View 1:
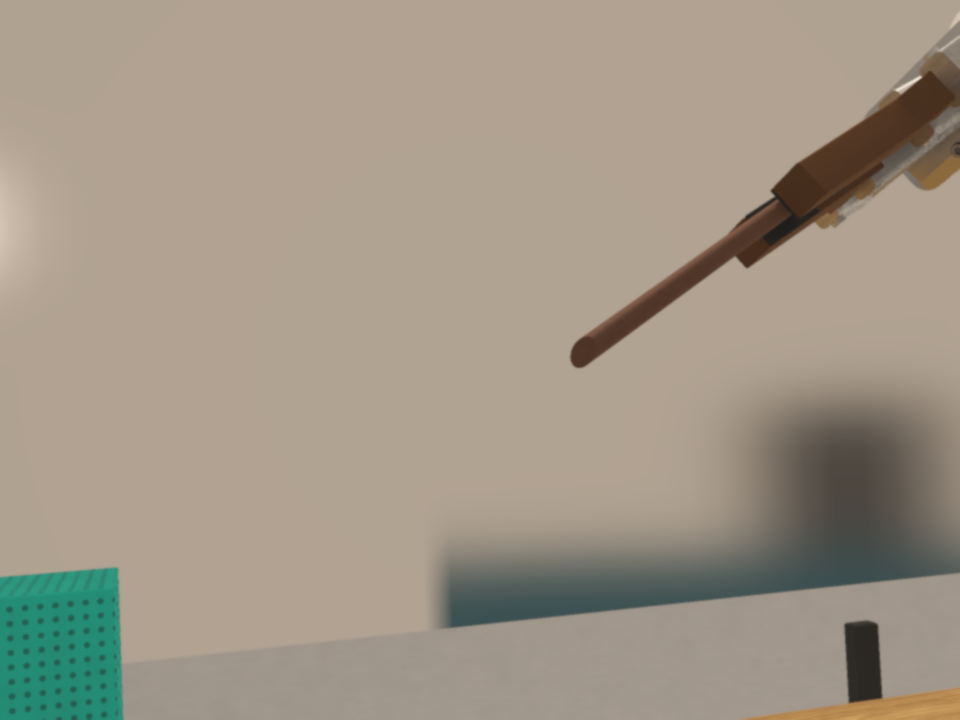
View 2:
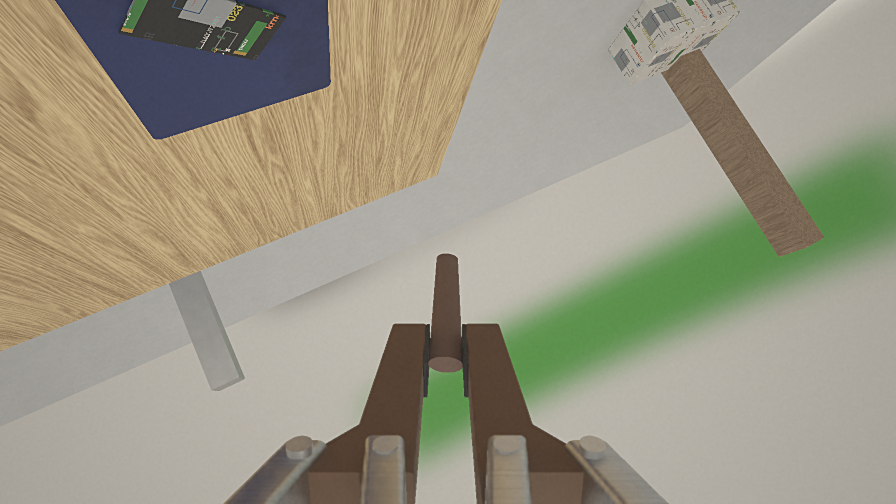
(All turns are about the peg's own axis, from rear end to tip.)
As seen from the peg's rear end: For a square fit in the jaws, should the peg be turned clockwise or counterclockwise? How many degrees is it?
Counterclockwise, 5°
